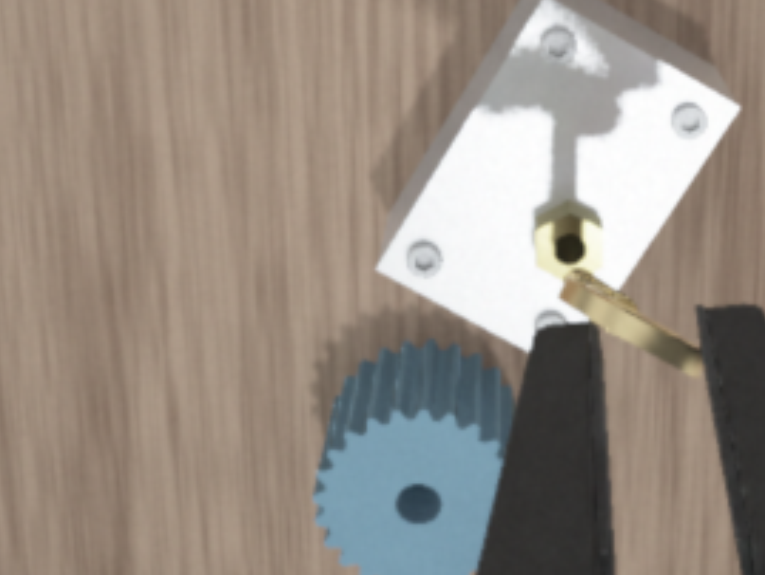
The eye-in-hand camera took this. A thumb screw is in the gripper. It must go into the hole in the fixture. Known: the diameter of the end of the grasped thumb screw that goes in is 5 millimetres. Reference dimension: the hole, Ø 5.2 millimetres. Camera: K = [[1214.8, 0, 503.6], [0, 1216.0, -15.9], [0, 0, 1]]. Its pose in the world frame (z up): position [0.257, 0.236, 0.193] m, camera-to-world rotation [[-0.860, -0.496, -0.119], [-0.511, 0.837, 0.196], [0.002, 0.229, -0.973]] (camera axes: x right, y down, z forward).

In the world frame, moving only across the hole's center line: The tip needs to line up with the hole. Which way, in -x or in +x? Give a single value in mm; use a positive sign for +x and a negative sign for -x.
1.5

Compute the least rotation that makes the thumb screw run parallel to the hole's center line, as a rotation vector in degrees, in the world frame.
[-20, -2, 0]

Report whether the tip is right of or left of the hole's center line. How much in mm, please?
0.5 mm right

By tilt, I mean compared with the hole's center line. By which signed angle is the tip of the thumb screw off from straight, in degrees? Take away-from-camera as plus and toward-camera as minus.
+17°

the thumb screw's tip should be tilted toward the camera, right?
yes

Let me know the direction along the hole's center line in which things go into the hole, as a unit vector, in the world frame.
[0.00, 0.00, -1.00]

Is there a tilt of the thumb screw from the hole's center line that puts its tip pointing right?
no

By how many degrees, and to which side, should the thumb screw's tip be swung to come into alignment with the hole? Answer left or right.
11 degrees, right

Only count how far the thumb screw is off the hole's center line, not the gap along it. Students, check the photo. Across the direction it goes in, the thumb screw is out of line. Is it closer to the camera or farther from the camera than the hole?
Farther

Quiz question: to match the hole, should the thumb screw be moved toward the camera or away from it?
Toward it

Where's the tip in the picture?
(578, 284)

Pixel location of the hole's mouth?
(569, 249)

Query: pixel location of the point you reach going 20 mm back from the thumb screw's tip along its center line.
(610, 308)

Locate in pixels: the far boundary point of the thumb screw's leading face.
(581, 301)

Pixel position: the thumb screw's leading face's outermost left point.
(561, 286)

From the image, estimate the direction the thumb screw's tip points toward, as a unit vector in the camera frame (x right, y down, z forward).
[-0.15, 0.09, 0.99]

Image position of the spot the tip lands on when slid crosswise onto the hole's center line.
(572, 273)

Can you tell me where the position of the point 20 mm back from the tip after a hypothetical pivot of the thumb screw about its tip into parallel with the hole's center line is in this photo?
(587, 357)

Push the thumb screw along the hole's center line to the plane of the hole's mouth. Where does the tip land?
(574, 259)
